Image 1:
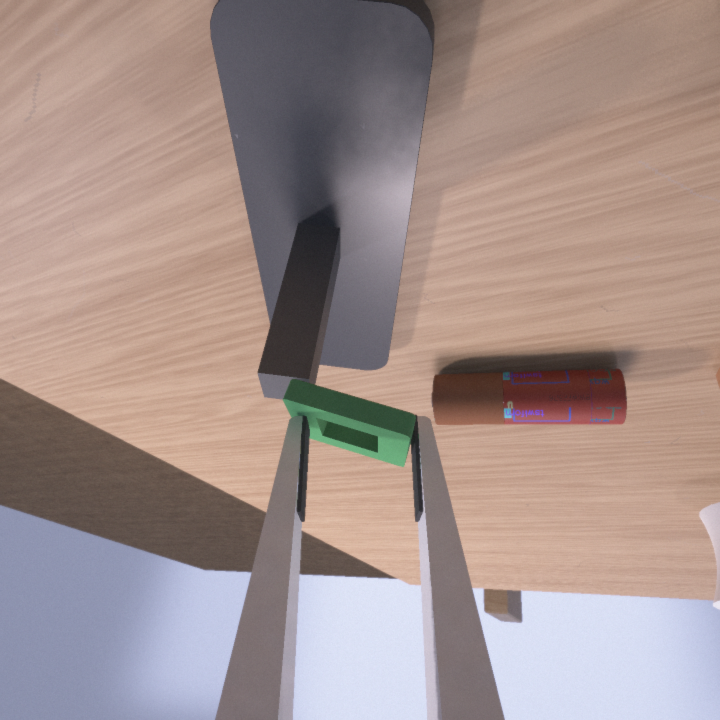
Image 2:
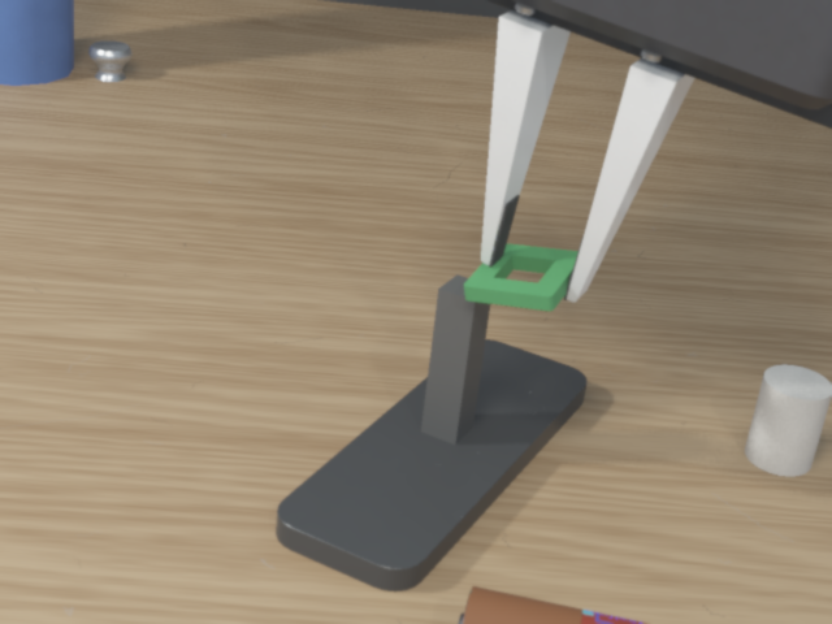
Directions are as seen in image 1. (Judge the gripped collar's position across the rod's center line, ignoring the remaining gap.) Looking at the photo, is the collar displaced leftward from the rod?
No
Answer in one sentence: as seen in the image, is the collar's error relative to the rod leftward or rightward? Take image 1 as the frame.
Its error is rightward.
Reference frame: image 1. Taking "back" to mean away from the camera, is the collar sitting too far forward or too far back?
too far forward
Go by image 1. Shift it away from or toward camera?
Away
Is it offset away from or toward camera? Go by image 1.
Toward
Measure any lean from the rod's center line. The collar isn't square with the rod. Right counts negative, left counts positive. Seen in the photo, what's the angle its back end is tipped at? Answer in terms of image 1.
10°
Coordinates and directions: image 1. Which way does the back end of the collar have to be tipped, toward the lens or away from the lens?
Toward the lens
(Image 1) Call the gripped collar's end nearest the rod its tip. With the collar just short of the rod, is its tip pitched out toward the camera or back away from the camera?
Out toward the camera
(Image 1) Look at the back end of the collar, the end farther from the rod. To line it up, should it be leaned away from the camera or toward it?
Toward it
